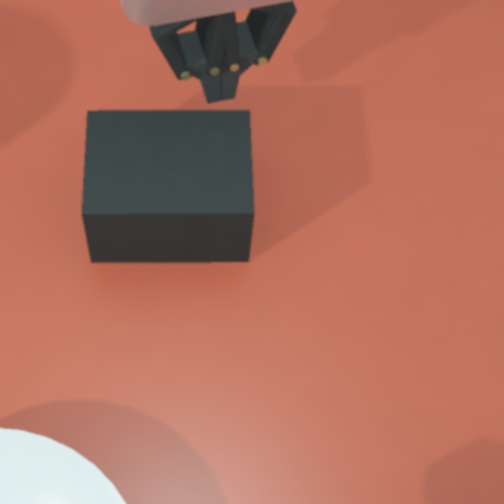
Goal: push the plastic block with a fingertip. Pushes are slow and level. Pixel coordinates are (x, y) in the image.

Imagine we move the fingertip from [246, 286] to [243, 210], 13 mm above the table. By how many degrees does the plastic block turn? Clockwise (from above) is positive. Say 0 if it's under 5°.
-32
